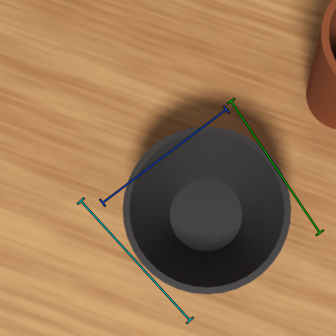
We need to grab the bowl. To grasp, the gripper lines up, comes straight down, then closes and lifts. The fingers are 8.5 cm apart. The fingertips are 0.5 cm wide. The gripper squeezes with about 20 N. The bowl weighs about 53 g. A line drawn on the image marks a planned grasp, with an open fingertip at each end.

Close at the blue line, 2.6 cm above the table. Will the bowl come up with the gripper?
No
